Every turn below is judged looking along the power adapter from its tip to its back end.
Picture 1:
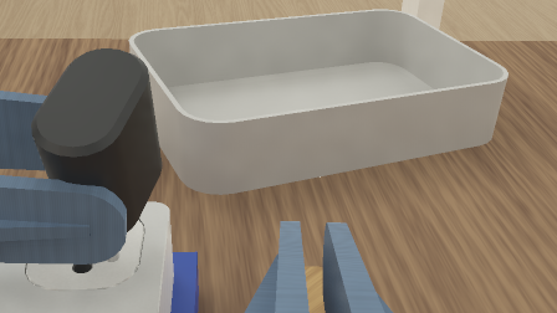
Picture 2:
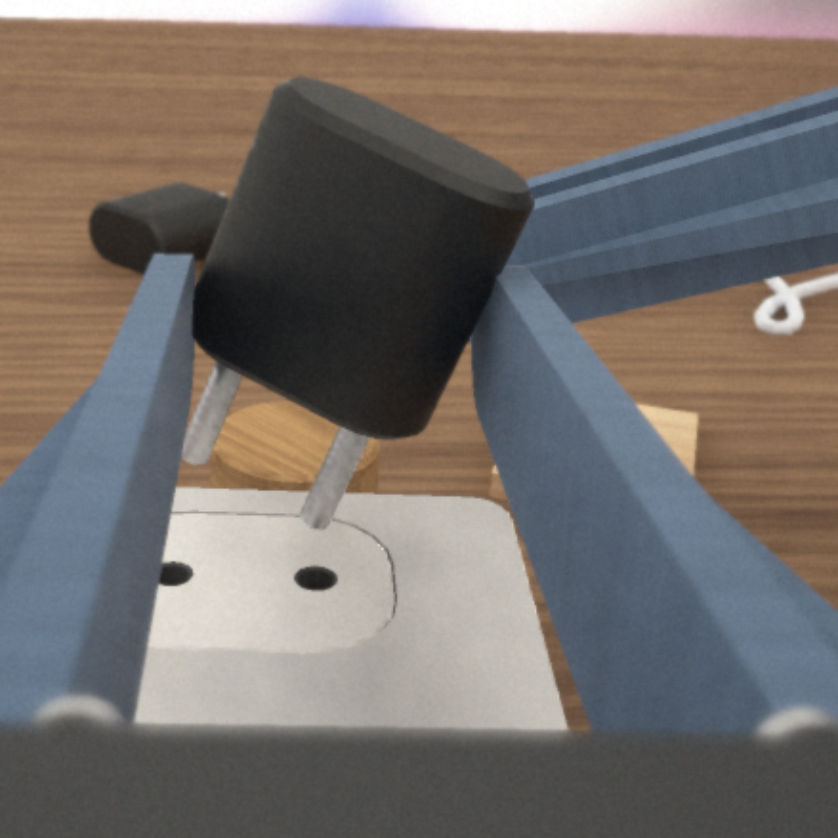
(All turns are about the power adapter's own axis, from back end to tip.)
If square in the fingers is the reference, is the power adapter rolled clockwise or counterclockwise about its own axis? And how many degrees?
Counterclockwise, 20°

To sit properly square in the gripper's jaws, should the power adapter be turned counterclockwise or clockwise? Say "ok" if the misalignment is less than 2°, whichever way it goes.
Clockwise
